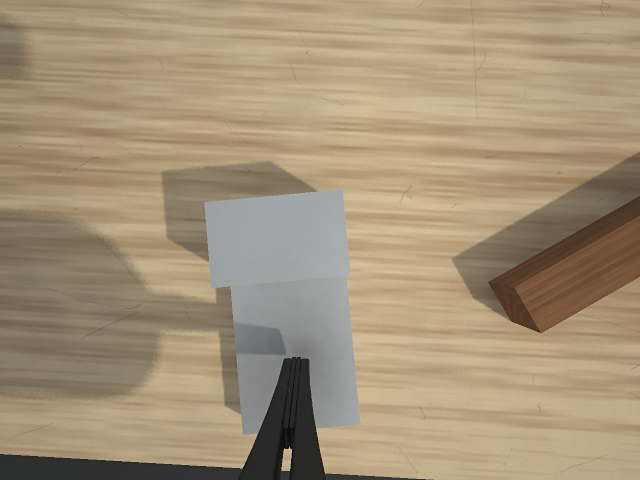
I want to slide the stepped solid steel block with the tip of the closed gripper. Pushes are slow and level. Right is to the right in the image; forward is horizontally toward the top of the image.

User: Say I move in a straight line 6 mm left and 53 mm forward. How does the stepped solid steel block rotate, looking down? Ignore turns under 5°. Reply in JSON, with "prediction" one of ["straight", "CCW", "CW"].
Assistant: {"prediction": "straight"}

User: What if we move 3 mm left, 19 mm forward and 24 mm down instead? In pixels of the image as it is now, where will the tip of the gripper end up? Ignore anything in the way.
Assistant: [293, 307]

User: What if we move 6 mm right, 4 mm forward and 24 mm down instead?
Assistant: [312, 339]

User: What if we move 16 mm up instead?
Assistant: [293, 382]

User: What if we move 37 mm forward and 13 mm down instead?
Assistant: [298, 274]

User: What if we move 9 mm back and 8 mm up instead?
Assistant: [295, 399]
